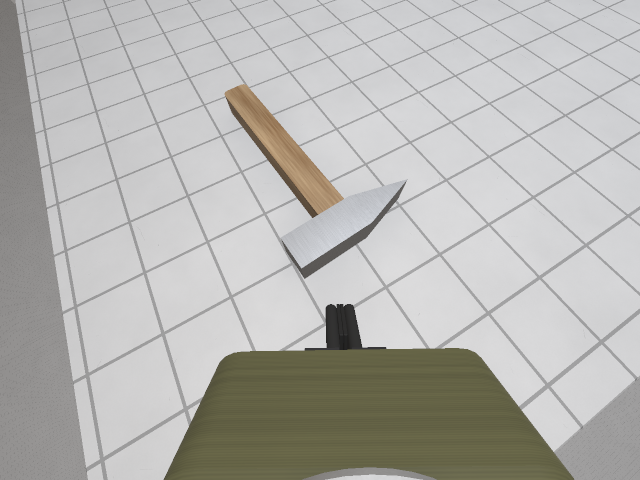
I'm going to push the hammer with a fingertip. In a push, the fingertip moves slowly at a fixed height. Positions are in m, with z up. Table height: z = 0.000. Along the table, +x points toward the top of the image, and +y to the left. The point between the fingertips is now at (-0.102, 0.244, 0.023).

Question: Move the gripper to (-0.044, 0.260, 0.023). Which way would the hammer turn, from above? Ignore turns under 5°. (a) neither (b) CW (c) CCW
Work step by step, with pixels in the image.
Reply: The push goes from (339, 317) to (315, 237).
In the image, it goes mostly up.
The center of mass is at (333, 220). Projected to the push's height, it's at (333, 214).
The push's line passes left of the center of mass.
Pushing up, left of the center of mass, turns it clockwise.
Answer: b
